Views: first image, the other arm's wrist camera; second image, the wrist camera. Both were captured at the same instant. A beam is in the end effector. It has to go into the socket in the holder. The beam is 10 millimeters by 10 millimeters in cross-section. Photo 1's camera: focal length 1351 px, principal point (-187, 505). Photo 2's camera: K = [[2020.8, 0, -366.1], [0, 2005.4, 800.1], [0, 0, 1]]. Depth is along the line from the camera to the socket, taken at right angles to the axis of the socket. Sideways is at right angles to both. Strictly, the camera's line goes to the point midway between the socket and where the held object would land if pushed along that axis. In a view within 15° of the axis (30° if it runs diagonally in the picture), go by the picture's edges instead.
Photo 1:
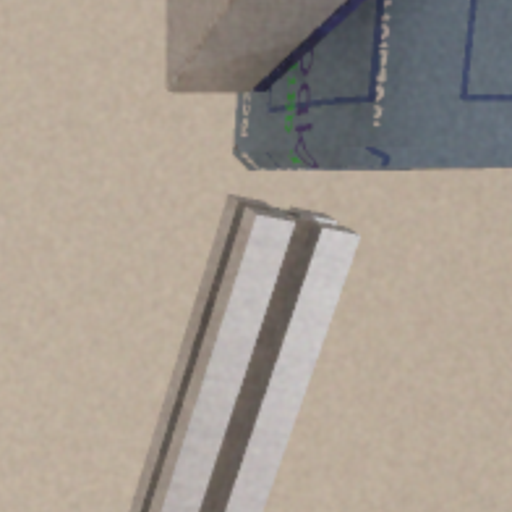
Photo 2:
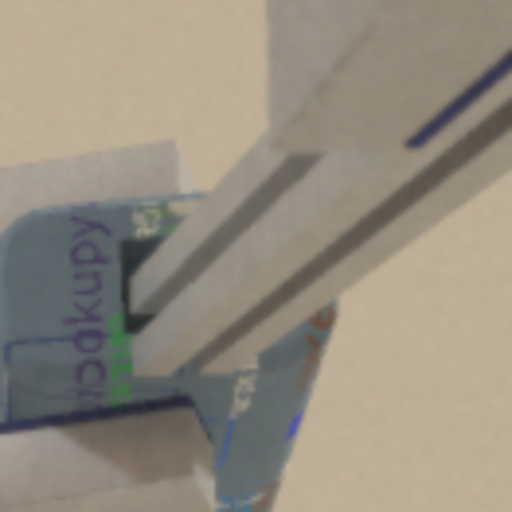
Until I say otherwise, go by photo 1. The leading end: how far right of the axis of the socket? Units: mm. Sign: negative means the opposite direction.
-6.3
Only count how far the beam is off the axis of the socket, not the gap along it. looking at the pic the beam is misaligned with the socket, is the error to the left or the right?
to the left
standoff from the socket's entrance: 4.1 mm
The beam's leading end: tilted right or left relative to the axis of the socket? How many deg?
14° right
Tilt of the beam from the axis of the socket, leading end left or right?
right
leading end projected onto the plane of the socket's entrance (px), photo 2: (178, 342)
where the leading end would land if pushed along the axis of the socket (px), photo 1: (295, 169)
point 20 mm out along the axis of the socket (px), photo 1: (348, 380)
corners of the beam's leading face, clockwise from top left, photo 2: (130, 278), (229, 276), (231, 374), (132, 376)
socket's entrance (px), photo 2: (173, 282)
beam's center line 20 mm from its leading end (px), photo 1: (227, 409)
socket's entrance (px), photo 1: (367, 169)
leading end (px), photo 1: (292, 214)
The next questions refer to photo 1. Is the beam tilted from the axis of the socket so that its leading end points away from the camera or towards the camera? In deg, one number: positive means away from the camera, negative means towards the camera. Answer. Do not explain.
-6
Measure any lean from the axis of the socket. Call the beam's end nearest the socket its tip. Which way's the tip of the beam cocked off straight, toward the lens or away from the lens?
Toward
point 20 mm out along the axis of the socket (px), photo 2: (185, 193)
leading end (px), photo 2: (180, 326)
